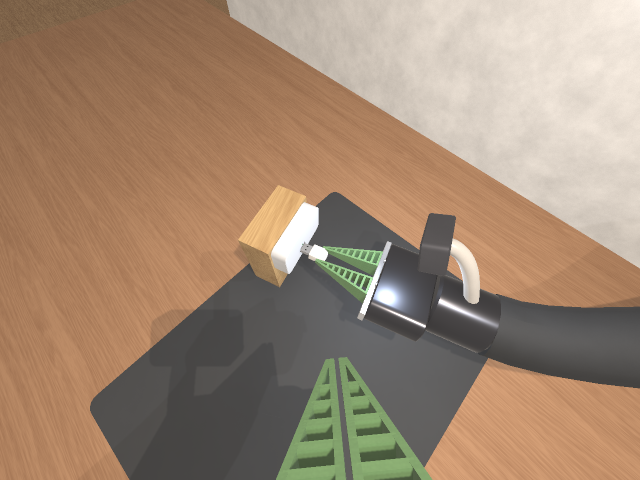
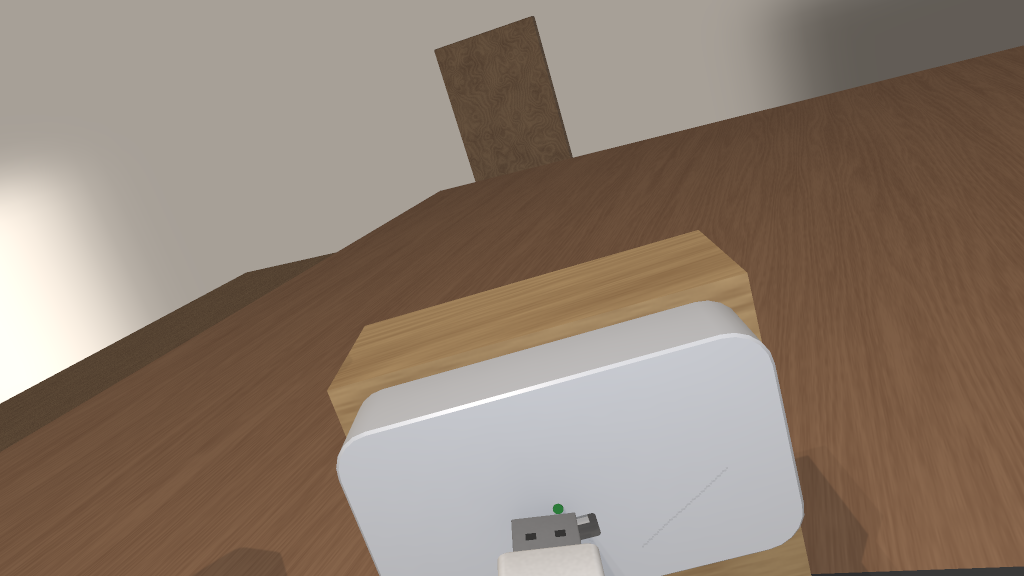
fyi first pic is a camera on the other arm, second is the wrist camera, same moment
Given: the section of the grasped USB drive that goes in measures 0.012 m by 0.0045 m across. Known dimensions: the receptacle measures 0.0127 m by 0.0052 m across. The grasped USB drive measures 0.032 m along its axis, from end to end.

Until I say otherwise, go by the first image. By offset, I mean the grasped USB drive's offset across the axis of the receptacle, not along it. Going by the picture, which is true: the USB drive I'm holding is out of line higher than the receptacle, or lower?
lower

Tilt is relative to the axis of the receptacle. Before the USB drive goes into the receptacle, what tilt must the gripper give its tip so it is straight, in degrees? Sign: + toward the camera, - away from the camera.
-3°

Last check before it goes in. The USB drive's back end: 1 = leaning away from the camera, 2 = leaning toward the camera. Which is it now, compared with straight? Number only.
1

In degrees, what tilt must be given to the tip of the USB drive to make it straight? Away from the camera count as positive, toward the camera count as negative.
+3°

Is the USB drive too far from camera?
No

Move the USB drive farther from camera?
Yes
